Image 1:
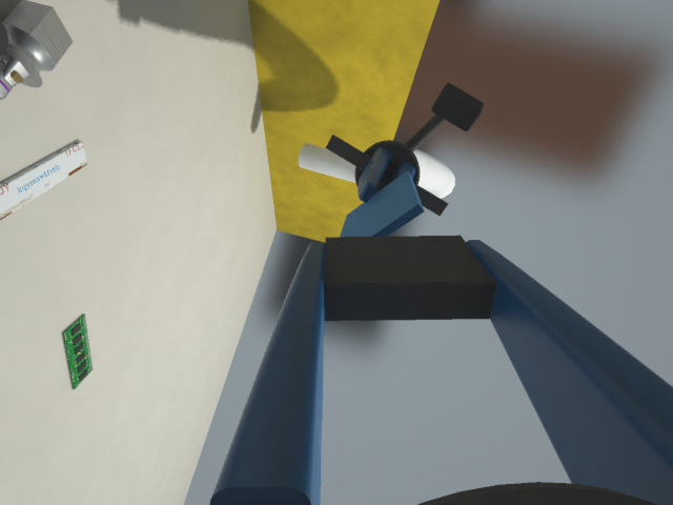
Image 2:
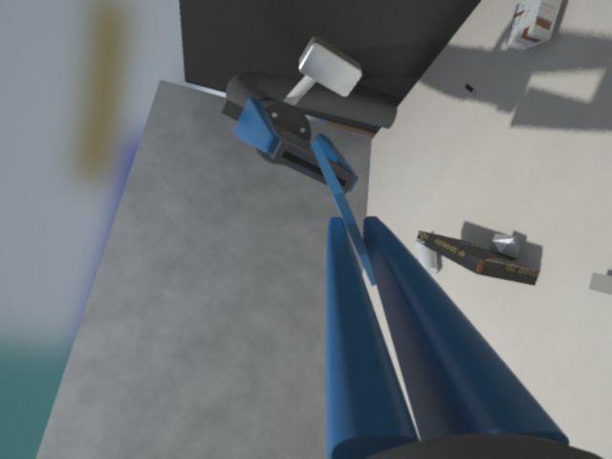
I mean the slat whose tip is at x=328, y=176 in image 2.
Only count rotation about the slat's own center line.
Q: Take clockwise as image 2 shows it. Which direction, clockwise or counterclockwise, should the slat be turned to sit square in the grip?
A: clockwise
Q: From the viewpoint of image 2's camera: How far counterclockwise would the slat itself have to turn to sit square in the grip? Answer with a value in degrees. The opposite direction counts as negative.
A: -23
